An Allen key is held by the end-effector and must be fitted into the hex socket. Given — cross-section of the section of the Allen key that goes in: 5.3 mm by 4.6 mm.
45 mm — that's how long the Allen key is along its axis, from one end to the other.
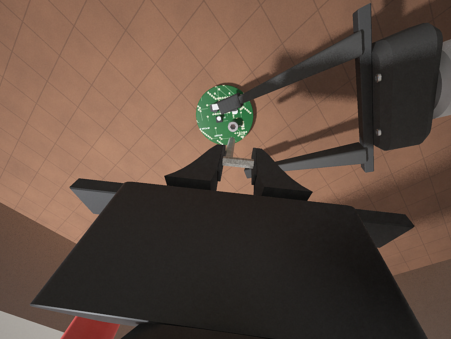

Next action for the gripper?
Turn the Allen key 11 deg anticlockwise, as seen from its rear end. Then slide it straight in.
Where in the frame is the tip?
(231, 139)
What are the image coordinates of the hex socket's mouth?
(232, 126)
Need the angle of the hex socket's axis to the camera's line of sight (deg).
14 deg
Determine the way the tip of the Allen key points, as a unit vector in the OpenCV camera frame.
[0.08, -0.46, 0.88]
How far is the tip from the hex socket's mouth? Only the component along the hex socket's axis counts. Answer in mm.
Unclear when looking along the axis: roughly 29 to 47 mm. A look from the side would help.
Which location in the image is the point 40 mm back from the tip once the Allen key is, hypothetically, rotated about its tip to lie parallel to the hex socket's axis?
(230, 161)
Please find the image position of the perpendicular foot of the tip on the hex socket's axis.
(231, 140)
